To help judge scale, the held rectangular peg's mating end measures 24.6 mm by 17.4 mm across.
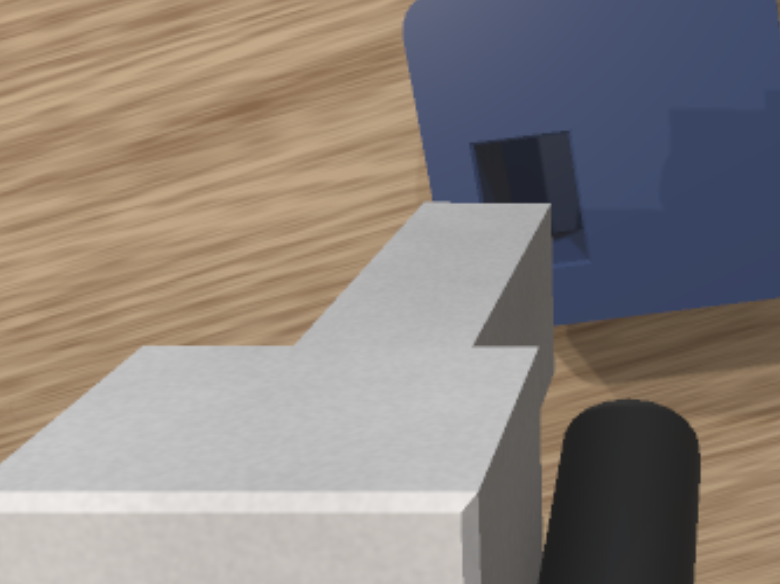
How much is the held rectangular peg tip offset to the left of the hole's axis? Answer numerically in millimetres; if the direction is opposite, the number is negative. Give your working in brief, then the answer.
Leading end at [490, 288], hole at [531, 203]
Gap along the axis ≈ 77.4 mm
Pushed straight in, it lands at [569, 160]
Its miss has a component of 40.1 px to the right
Scale that way ≈ 5.11 px/mm
Offset = 40.1 / 5.11 = 7.8 mm
So: -7.8
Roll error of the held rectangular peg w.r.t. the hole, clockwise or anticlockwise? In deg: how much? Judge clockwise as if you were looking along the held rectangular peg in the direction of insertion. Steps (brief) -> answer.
Across its leading end, its midline runs from [427, 288] to [552, 288]
Matched to the hole, that would run from [428, 296] to [551, 280]
So it's rolled about 8° clockwise
So: clockwise, 8 degrees
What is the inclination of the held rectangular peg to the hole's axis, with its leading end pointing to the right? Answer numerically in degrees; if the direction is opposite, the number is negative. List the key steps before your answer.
Leading end at [490, 288]
50 mm back along its center line: [398, 445]
If it were straight, that would be at [392, 446]
The difference has a component of 6.2 px to the right
At about 9.77 px/mm, that's 6.2 / 9.77 = 0.6 mm
Its tail end leans asin(0.6 / 50) = 1° that way, so its leading end points to the left
So: -1
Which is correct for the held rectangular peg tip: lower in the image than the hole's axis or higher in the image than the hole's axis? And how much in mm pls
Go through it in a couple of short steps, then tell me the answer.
Leading end at [490, 288], hole at [531, 203]
Gap along the axis ≈ 77.4 mm
Pushed straight in, it lands at [569, 160]
Its miss has a component of 43.7 px toward the top of the picture
Scale that way ≈ 4.95 px/mm
Offset = 43.7 / 4.95 = 8.8 mm
So: higher, 8.8 mm
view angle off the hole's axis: 18 degrees
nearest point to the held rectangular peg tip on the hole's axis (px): [436, 348]
